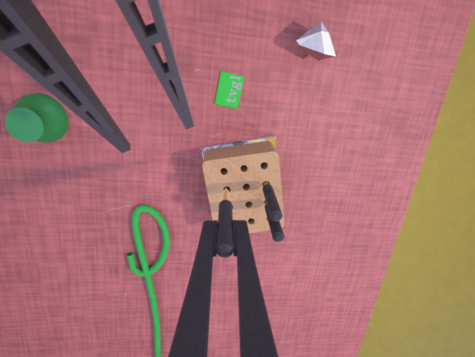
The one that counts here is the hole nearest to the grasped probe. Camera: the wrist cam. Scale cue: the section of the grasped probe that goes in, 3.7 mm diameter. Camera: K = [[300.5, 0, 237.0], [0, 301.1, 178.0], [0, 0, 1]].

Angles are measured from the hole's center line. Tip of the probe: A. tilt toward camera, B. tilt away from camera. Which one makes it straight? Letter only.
B
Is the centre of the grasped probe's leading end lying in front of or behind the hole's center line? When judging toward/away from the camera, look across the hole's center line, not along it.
In front
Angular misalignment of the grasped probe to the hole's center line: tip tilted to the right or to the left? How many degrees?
Right, 1 deg
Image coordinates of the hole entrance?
[223, 171]
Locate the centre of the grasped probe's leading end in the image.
[225, 188]
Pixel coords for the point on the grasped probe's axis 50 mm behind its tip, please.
[225, 229]
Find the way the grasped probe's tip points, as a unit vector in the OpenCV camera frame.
[-0.03, -0.41, 0.91]
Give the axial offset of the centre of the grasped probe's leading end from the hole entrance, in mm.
37.5 mm
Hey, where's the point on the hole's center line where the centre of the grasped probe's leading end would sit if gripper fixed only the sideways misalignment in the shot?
[223, 191]
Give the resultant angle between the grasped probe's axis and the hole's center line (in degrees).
2 deg
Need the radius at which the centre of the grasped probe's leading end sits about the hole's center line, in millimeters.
2.9 mm
